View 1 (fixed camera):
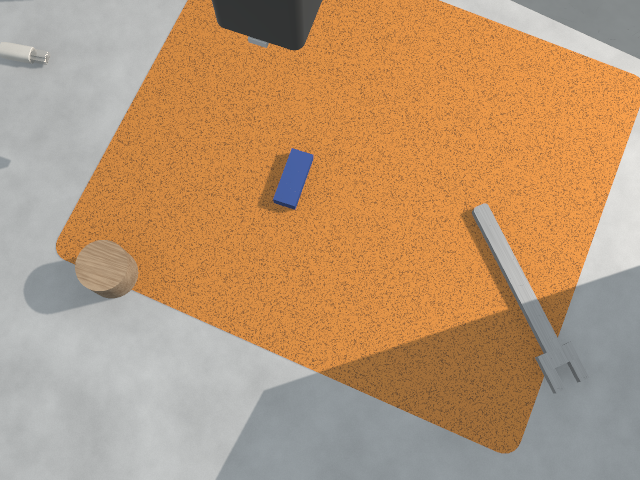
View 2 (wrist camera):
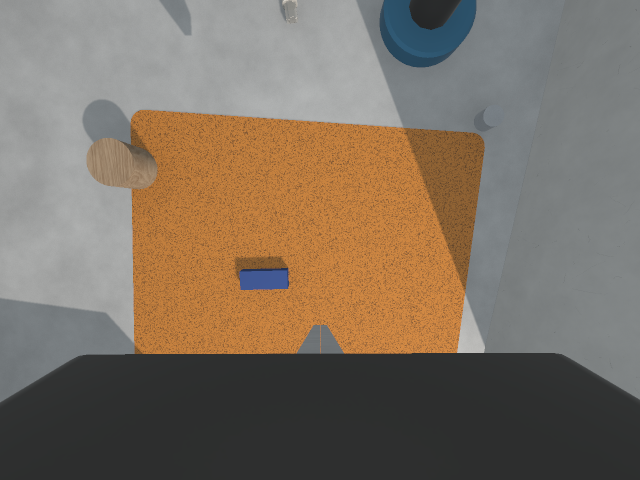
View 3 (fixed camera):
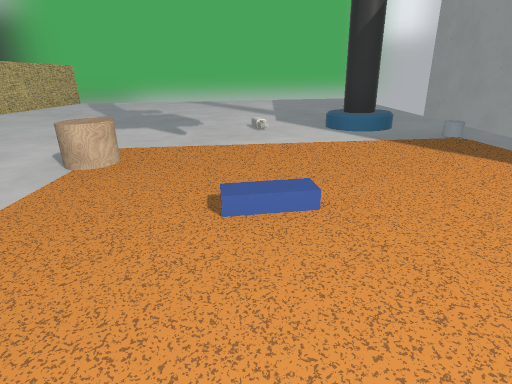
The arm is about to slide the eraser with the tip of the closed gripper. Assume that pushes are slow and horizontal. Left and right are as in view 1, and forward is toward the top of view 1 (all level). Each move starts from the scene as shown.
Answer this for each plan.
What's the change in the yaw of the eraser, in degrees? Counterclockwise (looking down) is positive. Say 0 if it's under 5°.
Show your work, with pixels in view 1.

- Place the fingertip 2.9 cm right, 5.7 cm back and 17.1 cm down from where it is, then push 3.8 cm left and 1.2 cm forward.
Center of mass: [293, 178]
Path: [330, 170] to [289, 158]
Looking along the push, its line passes 1.8 cm right of the center of mass.
Pushing on the right turns it counterclockwise.
Answer: 47

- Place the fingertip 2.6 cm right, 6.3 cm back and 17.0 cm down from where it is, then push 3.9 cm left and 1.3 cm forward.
Center of mass: [293, 178]
Path: [326, 176] to [284, 163]
Looking along the push, its line passes 1.1 cm right of the center of mass.
Pushing on the right turns it counterclockwise.
Answer: 53

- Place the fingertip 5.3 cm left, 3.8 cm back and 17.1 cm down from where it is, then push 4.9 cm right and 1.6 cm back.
Center of mass: [293, 178]
Path: [242, 151] to [294, 168]
Looking along the push, its line passes 1.0 cm left of the center of mass.
Pushing on the left turns it clockwise.
Answer: -28

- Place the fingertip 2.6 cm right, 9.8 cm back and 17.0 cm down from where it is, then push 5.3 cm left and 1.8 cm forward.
Center of mass: [293, 178]
Path: [327, 212] to [270, 194]
Looking along the push, its line passes 2.1 cm left of the center of mass.
Pushing on the left turns it clockwise.
Answer: -51

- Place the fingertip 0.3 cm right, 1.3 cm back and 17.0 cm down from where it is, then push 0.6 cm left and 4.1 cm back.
Center of mass: [293, 178]
Path: [302, 126] to [295, 167]
The line of the push goes through the center of mass.
That leaves almost no lever to turn it.
Answer: 0

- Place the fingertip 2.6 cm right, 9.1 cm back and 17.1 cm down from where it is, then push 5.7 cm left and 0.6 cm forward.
Center of mass: [293, 178]
Path: [326, 206] to [264, 199]
Looking along the push, its line passes 2.3 cm left of the center of mass.
Pushing on the left turns it clockwise.
Answer: -49

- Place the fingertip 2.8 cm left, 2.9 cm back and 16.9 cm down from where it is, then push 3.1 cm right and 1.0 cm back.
Center of mass: [293, 178]
Path: [269, 142] to [301, 152]
Looking along the push, its line passes 2.6 cm left of the center of mass.
Pushing on the left turns it clockwise.
Answer: -27

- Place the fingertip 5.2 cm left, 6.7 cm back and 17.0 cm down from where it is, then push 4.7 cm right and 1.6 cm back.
Center of mass: [293, 178]
Path: [242, 181] to [292, 197]
Looking along the push, its line passes 1.8 cm right of the center of mass.
Pushing on the right turns it counterclockwise.
Answer: 41
